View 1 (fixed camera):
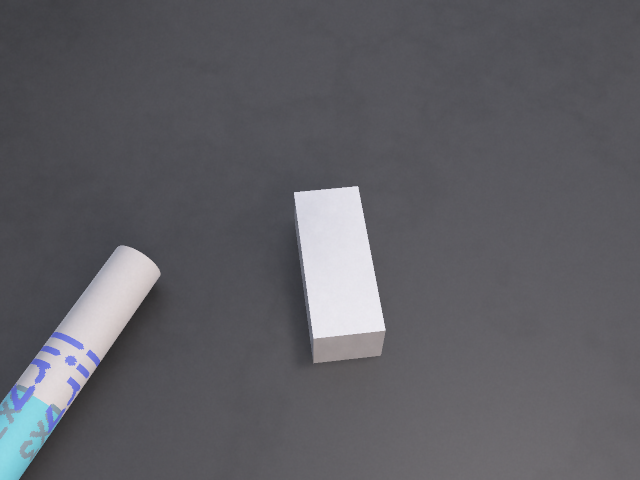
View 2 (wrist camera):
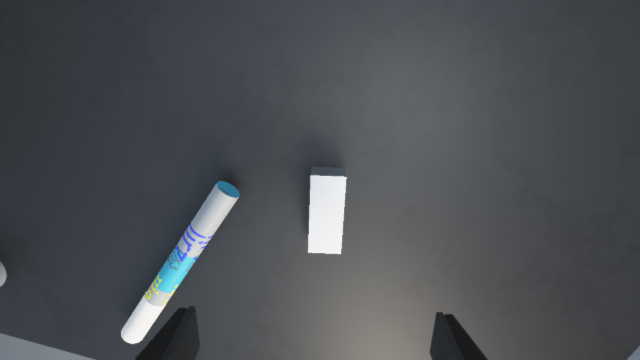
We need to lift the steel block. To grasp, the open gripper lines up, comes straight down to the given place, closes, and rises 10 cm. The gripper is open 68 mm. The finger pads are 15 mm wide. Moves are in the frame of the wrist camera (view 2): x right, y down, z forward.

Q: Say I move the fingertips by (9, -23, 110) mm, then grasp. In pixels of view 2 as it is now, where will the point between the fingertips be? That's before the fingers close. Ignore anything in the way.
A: (333, 212)

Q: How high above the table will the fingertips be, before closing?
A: 15 mm

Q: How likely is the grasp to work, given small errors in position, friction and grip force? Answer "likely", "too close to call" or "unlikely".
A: too close to call
